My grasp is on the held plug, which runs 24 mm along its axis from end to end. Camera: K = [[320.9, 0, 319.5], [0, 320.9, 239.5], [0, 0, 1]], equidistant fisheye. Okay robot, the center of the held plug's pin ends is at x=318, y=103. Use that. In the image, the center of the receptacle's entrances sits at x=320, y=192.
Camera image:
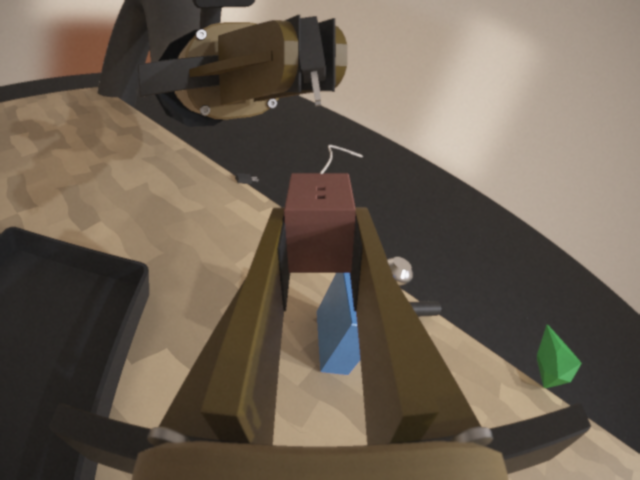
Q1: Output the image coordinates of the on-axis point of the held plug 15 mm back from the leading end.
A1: x=310, y=52

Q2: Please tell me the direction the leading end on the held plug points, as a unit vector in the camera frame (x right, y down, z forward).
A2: [0.14, 0.98, 0.17]

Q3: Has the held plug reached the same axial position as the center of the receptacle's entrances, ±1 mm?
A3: No

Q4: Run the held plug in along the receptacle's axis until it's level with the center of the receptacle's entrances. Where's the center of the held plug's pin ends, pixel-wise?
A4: x=318, y=186

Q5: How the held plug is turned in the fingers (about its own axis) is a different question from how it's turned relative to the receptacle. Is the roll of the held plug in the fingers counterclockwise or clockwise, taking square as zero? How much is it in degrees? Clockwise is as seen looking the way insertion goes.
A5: 28.4° clockwise

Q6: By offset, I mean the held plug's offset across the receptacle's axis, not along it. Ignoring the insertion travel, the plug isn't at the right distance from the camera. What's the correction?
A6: Bring it closer to the camera.

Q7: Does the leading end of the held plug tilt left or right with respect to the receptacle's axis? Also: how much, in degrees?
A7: 8.0° right

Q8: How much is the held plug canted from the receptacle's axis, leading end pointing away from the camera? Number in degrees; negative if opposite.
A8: -25.4

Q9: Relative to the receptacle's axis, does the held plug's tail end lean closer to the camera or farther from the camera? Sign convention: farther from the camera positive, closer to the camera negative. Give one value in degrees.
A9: +25.4
